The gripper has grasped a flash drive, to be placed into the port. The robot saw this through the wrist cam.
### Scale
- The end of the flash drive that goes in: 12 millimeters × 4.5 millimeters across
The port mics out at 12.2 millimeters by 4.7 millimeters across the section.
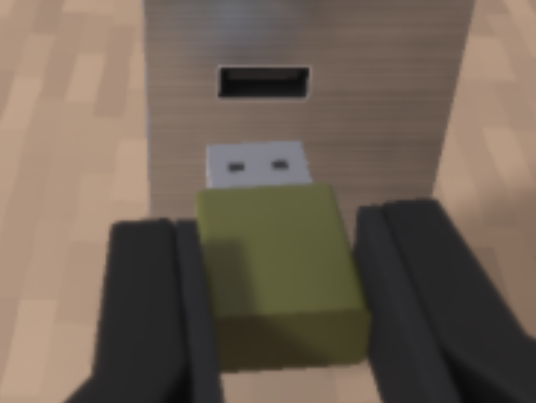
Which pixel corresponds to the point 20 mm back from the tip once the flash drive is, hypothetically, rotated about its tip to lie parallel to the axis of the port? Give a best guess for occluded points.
[268, 258]

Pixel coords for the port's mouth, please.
[263, 83]

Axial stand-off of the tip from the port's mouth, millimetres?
14.3 mm

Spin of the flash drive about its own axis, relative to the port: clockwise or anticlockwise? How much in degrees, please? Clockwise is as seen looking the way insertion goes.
2 degrees anticlockwise

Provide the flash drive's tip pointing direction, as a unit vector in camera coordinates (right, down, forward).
[-0.08, -0.65, 0.75]

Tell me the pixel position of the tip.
[253, 157]

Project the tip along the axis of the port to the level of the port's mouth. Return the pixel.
[244, 98]

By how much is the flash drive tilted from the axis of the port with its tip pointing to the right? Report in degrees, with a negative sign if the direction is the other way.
-1

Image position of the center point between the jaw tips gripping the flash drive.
[275, 260]

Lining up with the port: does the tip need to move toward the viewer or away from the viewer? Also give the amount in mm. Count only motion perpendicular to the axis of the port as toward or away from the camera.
1.9 mm toward

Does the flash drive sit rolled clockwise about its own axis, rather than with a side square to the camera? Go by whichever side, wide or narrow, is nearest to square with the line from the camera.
Yes

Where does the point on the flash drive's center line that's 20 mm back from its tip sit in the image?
[271, 253]
